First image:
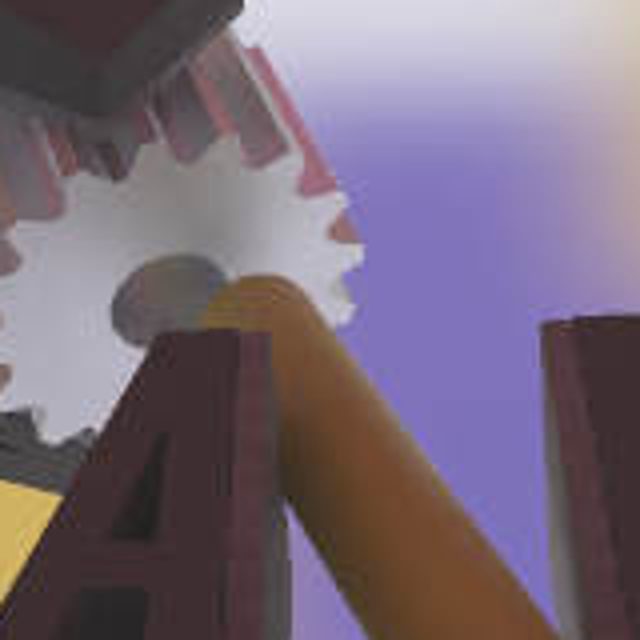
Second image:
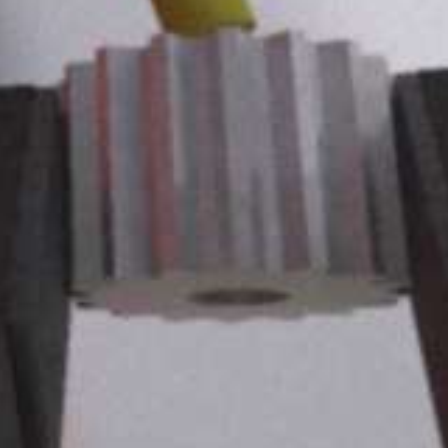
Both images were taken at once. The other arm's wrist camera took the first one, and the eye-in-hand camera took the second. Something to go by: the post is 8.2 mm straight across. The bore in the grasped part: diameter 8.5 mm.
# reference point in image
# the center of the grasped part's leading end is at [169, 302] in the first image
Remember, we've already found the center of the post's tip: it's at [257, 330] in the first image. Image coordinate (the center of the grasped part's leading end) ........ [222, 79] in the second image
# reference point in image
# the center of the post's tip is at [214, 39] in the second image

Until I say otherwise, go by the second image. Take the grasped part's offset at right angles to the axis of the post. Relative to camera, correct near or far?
Far

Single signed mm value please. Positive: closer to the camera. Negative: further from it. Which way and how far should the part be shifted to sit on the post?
-4.9

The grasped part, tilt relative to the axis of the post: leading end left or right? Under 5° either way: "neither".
Right
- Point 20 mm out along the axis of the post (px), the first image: [185, 221]
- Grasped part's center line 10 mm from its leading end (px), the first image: [131, 212]
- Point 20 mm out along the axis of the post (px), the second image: [300, 258]
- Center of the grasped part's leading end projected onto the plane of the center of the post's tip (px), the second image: [202, 27]
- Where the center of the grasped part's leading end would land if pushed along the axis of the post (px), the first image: [187, 332]

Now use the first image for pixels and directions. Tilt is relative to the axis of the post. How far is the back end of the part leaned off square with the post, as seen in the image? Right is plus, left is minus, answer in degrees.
-3°
